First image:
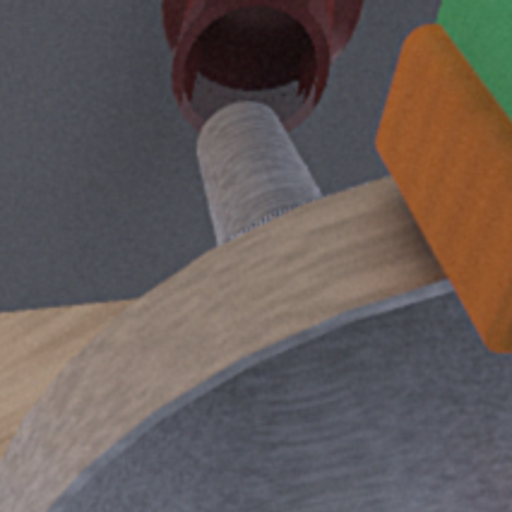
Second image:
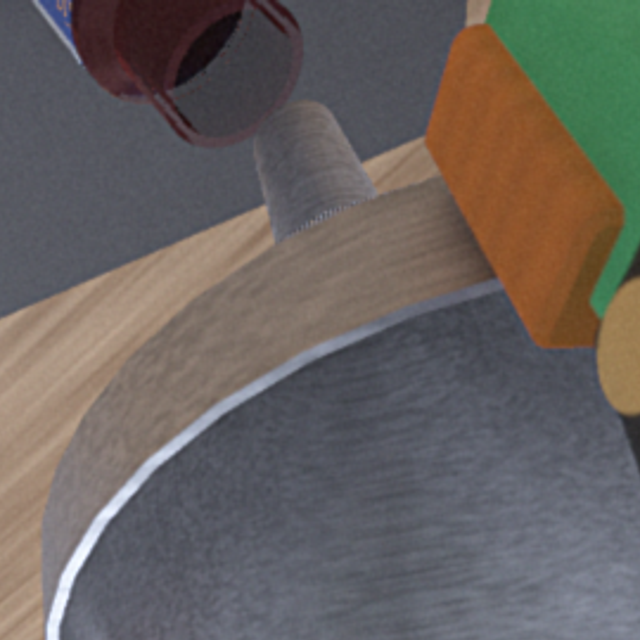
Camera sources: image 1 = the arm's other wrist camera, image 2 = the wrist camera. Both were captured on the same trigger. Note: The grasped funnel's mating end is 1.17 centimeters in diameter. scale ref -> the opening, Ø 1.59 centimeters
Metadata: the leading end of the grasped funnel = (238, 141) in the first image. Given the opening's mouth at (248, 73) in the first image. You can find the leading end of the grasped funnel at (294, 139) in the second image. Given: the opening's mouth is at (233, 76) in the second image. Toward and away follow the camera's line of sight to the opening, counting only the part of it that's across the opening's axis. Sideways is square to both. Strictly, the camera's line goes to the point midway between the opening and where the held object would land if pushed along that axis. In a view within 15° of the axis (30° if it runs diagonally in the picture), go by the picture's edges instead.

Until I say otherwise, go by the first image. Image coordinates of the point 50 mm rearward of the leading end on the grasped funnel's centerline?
(353, 437)
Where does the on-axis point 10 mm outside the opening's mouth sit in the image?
(242, 111)
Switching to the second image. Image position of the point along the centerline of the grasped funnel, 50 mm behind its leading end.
(409, 430)
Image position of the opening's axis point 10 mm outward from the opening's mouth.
(267, 112)
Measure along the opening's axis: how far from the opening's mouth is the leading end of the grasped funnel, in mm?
17 mm
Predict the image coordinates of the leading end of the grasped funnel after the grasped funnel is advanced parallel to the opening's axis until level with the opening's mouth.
(232, 75)
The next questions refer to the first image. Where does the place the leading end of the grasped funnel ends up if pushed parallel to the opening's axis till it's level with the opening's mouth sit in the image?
(249, 74)
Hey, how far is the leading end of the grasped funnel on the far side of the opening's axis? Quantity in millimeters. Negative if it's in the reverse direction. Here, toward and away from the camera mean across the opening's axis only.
0
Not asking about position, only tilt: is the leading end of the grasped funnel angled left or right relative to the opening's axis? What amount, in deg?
Left, 15.2°
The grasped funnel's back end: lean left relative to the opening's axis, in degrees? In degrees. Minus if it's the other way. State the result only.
-15.2
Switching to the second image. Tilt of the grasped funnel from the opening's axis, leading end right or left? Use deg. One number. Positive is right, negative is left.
10.4
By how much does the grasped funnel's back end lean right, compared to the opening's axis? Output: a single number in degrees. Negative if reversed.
-10.4
